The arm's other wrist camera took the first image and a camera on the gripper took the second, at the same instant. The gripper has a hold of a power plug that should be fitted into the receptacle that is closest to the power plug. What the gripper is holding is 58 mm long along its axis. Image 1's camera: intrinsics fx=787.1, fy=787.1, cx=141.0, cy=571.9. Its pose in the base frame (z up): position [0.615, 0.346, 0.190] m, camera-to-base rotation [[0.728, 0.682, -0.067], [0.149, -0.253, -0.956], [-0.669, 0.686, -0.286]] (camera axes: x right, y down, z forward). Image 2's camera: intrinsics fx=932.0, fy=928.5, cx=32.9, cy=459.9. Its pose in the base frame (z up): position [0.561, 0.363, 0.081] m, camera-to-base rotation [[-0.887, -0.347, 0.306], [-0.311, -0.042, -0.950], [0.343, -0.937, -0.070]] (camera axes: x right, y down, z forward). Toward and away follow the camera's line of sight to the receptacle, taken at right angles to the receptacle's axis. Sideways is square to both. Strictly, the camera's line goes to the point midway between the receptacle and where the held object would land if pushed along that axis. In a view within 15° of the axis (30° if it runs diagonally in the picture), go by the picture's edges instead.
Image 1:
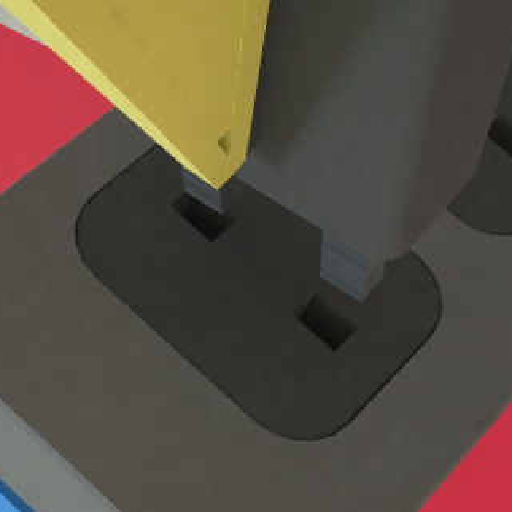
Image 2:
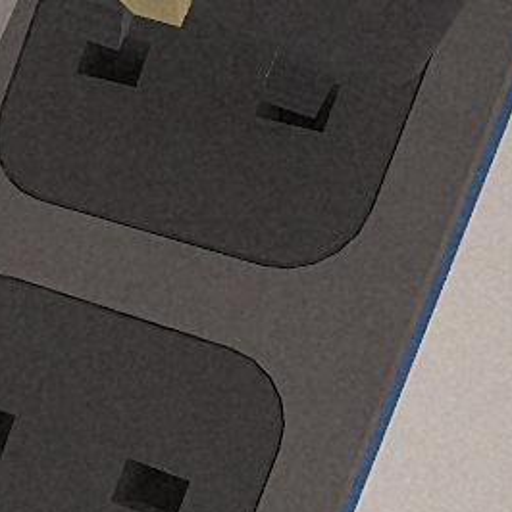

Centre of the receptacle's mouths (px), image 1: (263, 266)
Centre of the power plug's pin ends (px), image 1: (279, 235)
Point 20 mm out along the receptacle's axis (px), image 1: (318, 151)
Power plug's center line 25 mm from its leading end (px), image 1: (279, 65)
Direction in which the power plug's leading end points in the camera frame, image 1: [0.17, 0.25, 0.95]
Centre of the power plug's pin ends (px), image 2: (193, 61)
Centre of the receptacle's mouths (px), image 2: (202, 78)
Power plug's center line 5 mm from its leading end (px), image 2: (200, 32)
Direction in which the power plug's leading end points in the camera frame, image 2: [0.02, 0.16, 0.99]
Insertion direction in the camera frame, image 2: [0.31, 0.04, 0.95]
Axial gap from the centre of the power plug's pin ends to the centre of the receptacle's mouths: 5.6 mm
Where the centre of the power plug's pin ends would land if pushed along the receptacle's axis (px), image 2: (200, 83)
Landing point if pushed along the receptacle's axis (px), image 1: (266, 263)
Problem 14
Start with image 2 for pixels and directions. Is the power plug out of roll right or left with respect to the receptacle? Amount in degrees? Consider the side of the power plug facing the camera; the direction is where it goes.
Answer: Right, 1°
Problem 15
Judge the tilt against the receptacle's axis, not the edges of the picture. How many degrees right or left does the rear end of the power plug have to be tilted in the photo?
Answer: 18° left.
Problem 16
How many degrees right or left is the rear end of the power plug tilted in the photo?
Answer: 18° right.
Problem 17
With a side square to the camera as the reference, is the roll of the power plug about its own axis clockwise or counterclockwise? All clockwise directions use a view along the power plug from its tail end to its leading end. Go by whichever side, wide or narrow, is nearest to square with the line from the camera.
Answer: Clockwise
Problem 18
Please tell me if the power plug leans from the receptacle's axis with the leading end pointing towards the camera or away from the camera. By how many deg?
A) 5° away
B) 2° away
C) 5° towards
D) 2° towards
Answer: D
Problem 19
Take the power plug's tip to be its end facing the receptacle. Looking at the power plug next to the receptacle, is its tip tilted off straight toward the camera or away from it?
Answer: Its tip is tilted off toward the camera.
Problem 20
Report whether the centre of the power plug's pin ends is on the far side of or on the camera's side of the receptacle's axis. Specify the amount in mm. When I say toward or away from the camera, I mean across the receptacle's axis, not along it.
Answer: Camera's side, 0.5 mm
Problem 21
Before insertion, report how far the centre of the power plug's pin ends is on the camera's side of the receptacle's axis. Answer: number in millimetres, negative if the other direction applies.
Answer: 0.5
